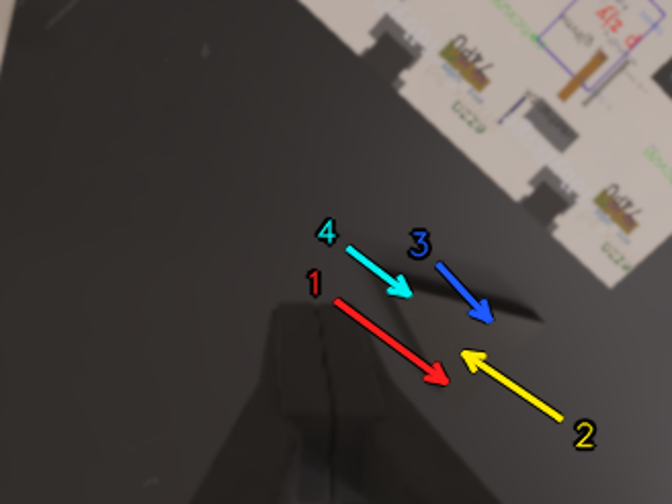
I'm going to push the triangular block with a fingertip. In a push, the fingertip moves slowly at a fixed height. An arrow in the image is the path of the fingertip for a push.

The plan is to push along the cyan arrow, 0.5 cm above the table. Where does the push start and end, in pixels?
From [349, 249] to [408, 294]

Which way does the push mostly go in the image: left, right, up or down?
right

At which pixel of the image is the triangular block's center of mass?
[458, 333]

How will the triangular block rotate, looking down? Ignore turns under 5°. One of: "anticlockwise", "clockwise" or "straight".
straight
